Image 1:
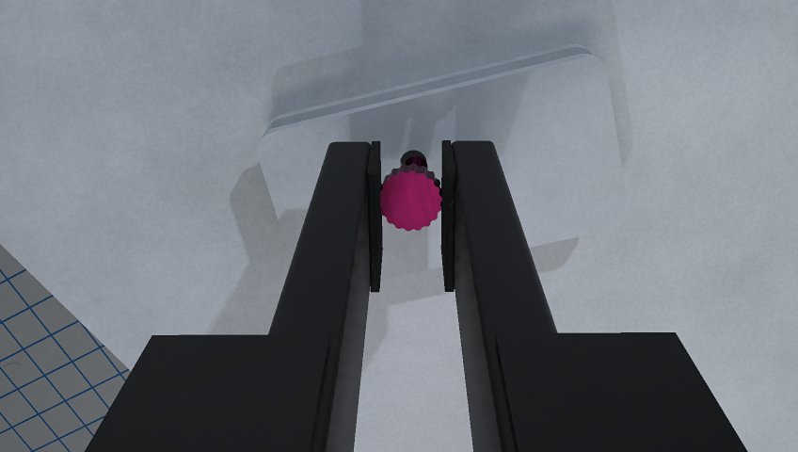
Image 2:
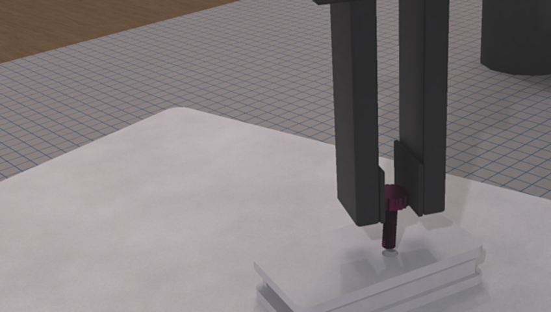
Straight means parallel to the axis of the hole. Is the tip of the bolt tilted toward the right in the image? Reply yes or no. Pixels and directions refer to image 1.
yes

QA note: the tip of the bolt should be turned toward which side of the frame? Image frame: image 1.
Left
